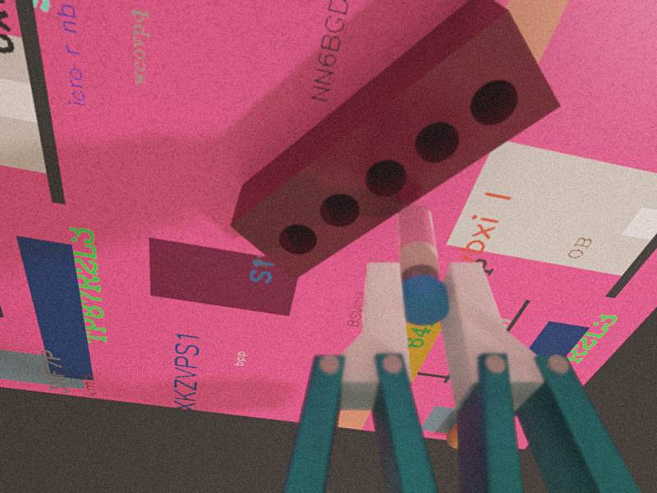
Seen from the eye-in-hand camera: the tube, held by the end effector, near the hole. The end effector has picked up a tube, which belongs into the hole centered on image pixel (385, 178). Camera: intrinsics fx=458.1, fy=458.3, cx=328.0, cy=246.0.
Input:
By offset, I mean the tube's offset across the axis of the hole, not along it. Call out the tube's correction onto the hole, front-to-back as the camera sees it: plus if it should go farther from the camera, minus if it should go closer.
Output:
-13.5 mm
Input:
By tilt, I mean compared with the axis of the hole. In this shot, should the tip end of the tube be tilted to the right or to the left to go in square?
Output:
It should be tilted to the left.
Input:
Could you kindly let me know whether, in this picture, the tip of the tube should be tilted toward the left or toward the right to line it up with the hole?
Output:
The tip should be tilted toward the left.
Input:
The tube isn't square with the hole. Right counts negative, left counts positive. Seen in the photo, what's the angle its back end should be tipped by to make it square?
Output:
-5°
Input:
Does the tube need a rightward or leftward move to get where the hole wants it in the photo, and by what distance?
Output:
Leftward, 6.8 mm
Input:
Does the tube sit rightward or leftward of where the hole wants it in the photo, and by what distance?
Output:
Rightward, 6.8 mm
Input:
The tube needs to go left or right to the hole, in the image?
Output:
Left
